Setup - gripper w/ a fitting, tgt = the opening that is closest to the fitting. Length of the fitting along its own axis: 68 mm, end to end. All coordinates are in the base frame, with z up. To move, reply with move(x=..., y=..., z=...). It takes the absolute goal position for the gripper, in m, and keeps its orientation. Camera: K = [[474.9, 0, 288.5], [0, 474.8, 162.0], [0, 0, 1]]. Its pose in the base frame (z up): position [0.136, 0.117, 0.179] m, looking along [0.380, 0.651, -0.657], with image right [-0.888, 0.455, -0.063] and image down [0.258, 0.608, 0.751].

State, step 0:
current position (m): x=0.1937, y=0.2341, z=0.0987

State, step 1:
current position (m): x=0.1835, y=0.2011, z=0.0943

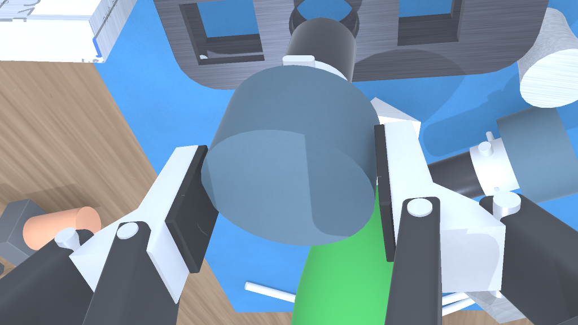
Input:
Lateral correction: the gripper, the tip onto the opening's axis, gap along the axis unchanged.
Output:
move(x=0.1835, y=0.2011, z=0.0943)

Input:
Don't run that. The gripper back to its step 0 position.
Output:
move(x=0.1937, y=0.2341, z=0.0987)
